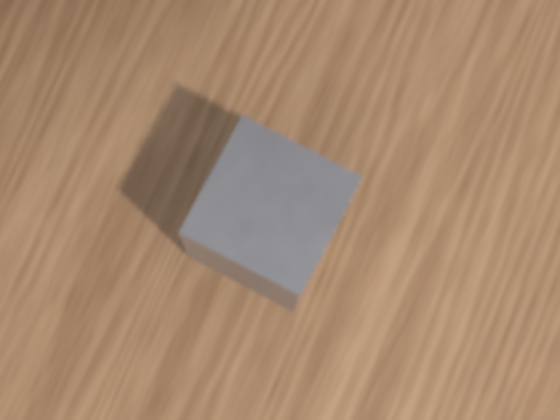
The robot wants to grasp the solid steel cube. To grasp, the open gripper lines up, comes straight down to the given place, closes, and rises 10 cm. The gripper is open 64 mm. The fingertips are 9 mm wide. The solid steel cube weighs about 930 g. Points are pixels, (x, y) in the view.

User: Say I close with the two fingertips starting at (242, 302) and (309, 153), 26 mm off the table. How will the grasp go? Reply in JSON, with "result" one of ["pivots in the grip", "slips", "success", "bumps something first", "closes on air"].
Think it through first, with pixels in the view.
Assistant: Way in: clear.
The fingers overlap it by 23 mm from their tips.
Width at the pads: 49 mm
Once gripped, the pads press on it head-on.
Weight: about 930 g
Center of mass: (269, 219), 4 mm horizontally from the middle of where it's gripped
The pads can hold that.
Answer: {"result": "success"}
